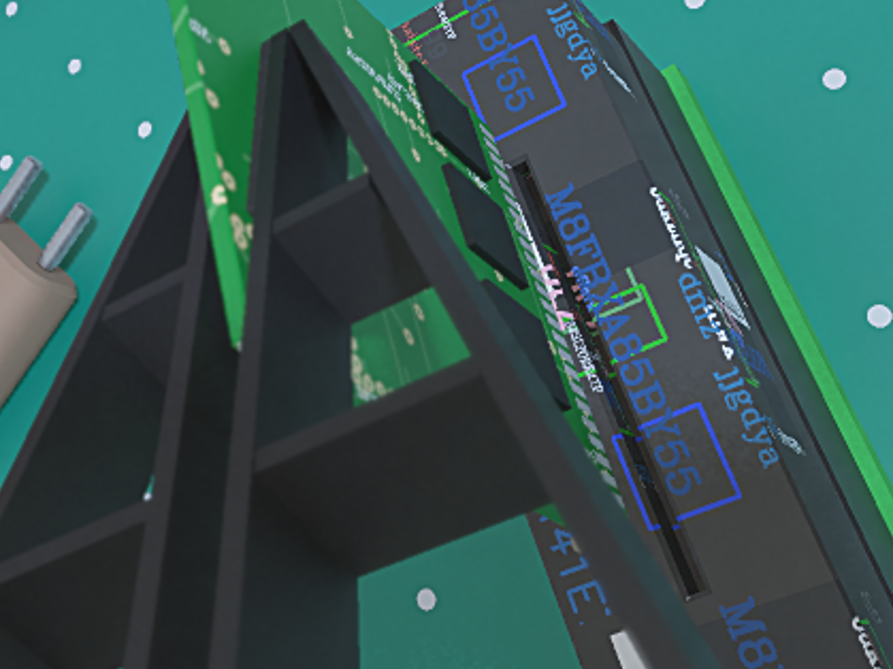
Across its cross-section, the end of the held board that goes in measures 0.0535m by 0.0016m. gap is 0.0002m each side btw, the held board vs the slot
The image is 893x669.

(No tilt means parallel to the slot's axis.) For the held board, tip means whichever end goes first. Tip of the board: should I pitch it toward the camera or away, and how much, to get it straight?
Away, 8°

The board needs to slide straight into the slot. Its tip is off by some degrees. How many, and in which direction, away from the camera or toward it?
8 degrees, toward the camera.

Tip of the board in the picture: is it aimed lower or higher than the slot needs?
lower

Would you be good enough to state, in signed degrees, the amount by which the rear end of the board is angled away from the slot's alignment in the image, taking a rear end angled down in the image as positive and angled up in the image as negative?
-6°

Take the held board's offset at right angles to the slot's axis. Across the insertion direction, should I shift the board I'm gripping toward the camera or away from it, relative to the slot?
I should shift it toward the camera.

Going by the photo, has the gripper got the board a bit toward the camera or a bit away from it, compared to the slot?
A bit away from the camera, 2 mm.

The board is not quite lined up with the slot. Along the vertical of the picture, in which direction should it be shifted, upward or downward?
Downward

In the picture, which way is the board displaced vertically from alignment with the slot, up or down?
Up

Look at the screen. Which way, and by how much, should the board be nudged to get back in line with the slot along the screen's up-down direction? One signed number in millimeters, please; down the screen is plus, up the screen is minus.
+2 mm
